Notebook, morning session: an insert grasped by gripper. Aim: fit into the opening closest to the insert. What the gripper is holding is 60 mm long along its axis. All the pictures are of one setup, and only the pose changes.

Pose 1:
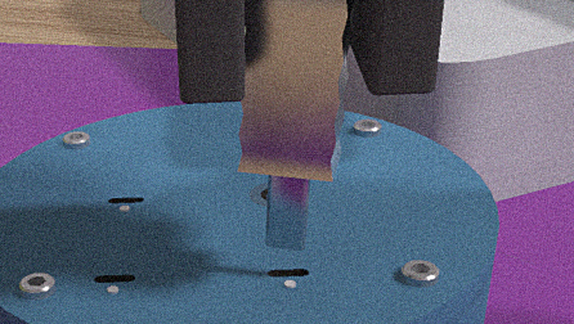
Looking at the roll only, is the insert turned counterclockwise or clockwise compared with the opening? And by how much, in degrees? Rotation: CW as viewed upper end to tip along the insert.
14 deg clockwise
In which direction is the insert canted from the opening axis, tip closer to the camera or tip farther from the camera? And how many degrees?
0 deg

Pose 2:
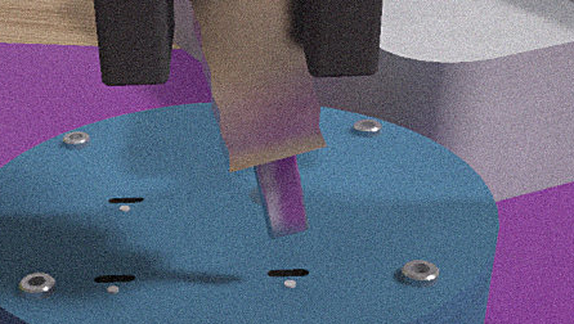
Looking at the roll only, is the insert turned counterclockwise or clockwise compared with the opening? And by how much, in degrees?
7 deg counterclockwise

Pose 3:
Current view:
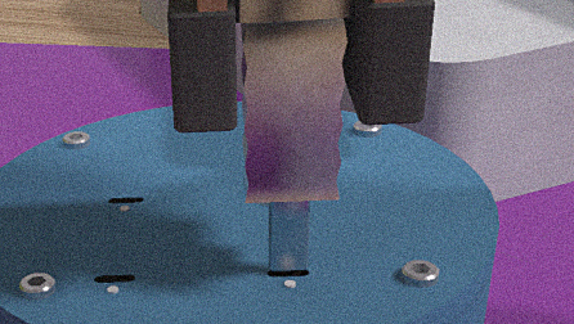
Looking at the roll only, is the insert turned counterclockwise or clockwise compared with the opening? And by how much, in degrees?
0 deg
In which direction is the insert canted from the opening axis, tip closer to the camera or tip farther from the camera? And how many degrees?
0 deg

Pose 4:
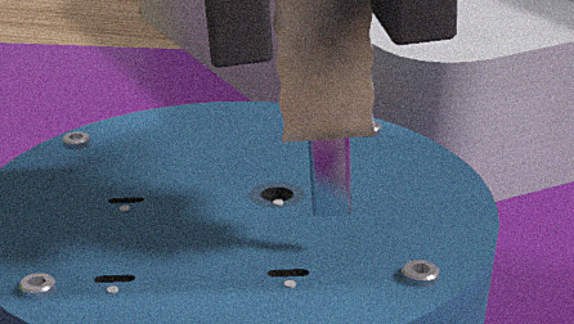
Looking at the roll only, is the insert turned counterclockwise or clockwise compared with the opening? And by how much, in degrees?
6 deg clockwise
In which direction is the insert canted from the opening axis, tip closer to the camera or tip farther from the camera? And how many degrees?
4 deg closer

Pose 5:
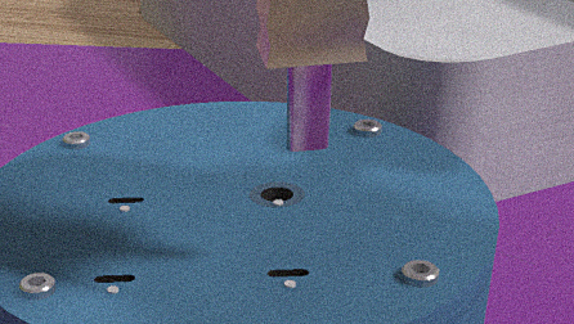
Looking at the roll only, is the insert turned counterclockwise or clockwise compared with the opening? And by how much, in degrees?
5 deg counterclockwise
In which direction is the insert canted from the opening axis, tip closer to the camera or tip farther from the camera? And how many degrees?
0 deg

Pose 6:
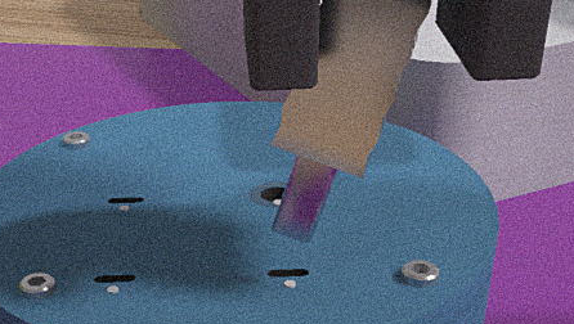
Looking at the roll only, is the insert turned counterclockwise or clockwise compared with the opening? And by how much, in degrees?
16 deg clockwise
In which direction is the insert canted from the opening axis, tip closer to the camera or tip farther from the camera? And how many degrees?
2 deg closer

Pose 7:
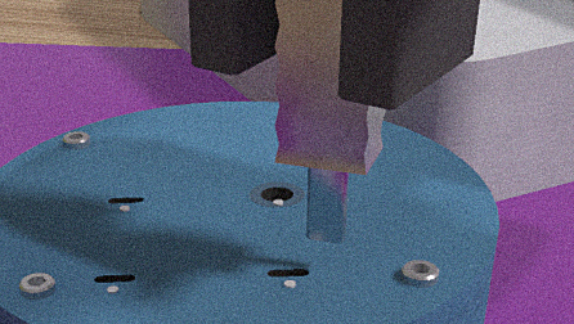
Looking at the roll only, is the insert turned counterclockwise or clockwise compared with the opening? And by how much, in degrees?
23 deg clockwise
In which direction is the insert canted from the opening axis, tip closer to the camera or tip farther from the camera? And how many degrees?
0 deg

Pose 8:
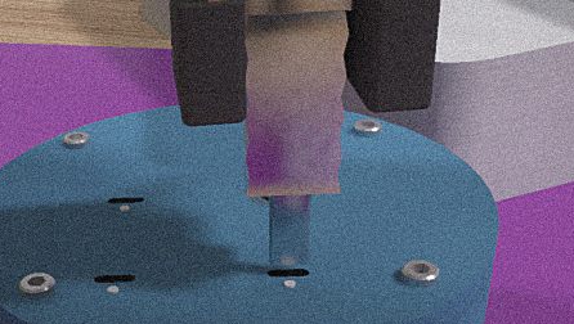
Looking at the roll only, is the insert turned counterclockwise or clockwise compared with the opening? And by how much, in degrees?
0 deg
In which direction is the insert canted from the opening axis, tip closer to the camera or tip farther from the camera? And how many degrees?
0 deg
